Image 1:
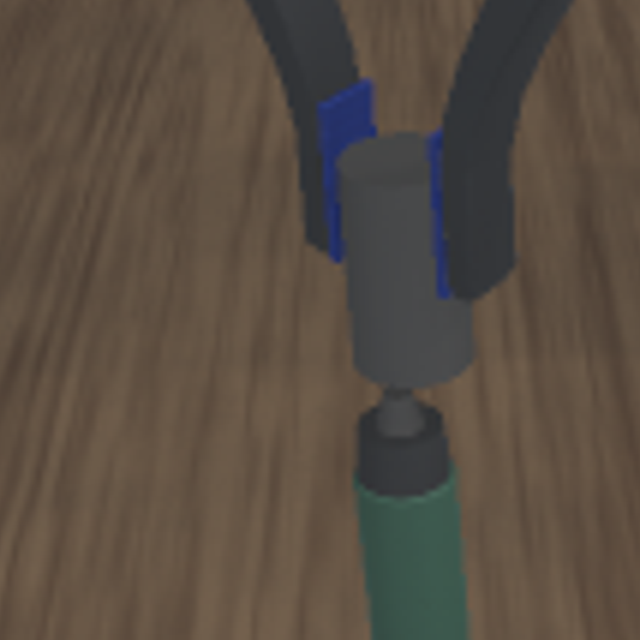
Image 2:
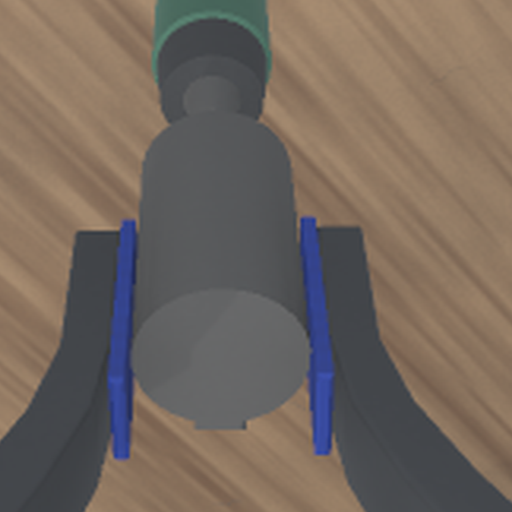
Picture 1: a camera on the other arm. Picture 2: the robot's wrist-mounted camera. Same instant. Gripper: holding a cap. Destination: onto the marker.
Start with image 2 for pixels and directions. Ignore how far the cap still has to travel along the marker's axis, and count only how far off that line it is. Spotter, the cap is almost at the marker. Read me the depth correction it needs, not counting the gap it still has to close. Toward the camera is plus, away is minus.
+4 mm
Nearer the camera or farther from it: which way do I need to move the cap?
Nearer the camera.
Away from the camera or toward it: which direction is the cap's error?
Away from the camera.
